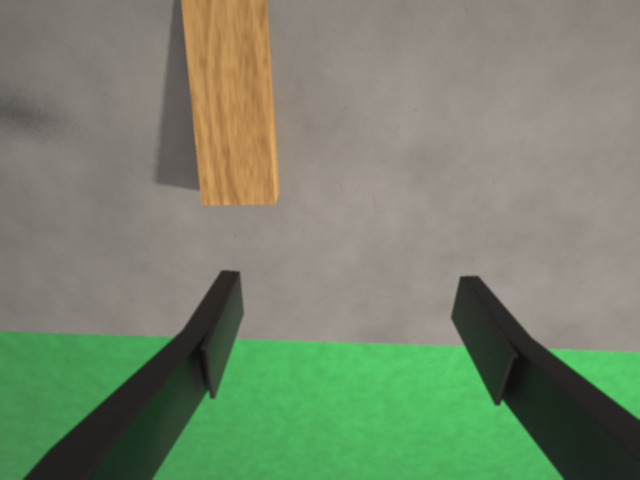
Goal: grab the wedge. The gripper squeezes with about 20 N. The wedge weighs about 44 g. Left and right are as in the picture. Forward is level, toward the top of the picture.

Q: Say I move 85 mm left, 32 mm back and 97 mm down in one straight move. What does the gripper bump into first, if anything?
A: Nothing

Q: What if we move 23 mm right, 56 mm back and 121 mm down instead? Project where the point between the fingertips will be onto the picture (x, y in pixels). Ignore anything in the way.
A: (367, 262)

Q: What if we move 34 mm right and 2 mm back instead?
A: (446, 300)

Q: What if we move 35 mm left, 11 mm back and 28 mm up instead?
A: (229, 383)

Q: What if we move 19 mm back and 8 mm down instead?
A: (345, 323)
